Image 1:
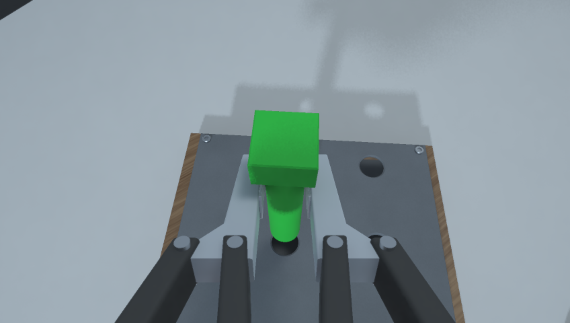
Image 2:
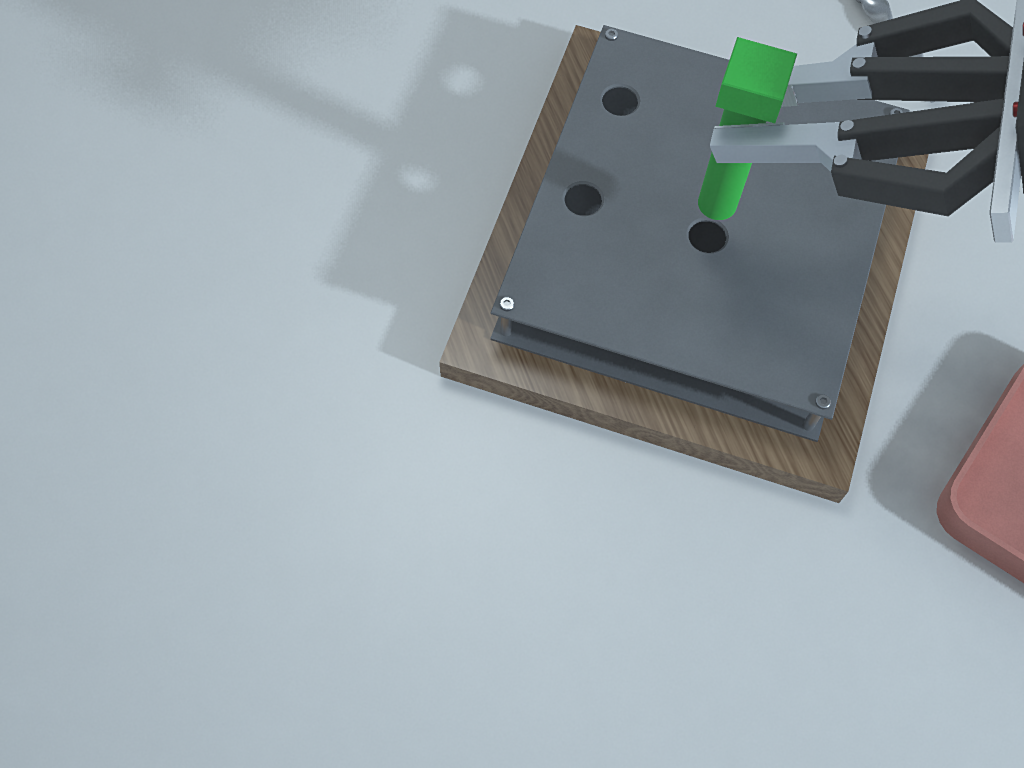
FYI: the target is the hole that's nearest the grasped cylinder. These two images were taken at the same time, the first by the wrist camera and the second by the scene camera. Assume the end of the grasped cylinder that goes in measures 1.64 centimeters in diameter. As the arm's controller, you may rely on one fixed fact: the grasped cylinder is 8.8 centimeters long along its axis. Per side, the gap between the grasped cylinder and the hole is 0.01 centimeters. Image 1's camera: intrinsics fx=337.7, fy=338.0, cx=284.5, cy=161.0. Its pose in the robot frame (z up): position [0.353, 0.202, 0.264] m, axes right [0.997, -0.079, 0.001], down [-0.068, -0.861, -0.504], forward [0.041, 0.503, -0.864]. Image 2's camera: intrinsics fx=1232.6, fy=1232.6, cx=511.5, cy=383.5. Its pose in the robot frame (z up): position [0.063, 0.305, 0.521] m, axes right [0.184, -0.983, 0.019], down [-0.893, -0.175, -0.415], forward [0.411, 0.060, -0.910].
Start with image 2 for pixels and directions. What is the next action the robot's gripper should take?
It's lined up and straight, so guide it straight in.
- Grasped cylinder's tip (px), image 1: [285, 227]
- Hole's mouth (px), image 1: [285, 241]
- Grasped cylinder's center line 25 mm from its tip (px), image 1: [285, 210]
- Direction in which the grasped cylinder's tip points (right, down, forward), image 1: [0.00, 0.50, 0.86]
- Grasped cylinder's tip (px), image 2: [717, 203]
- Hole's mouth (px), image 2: [707, 235]
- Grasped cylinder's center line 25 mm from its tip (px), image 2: [728, 169]
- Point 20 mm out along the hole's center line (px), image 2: [715, 210]
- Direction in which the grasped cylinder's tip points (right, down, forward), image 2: [-0.02, 0.41, 0.91]
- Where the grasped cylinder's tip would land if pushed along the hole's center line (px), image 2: [707, 235]
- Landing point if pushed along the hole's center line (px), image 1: [284, 241]
